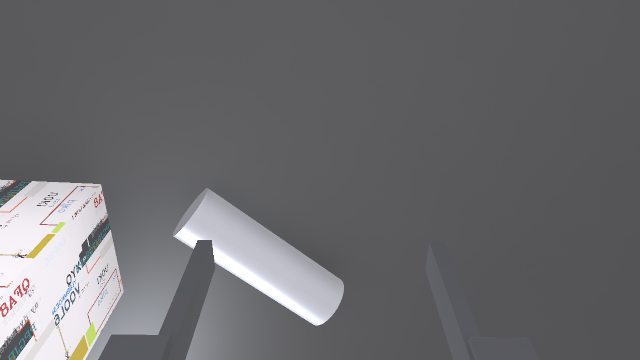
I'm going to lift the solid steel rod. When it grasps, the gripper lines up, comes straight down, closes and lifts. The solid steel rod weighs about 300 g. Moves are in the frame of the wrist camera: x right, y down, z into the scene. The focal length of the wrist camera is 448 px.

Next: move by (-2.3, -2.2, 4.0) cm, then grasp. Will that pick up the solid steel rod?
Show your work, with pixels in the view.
Open fingertips: (182, 187) and (351, 188)
Their height above the table: 0.7 cm
Way in: clear.
The fingers overlap it by 1.6 cm from their tips.
They meet a corner or a slope.
That's too steep for friction to hold.
Answer: No

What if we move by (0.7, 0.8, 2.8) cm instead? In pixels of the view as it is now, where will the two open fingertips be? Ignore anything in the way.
(247, 262) and (427, 264)

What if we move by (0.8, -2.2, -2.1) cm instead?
(223, 189) and (471, 191)
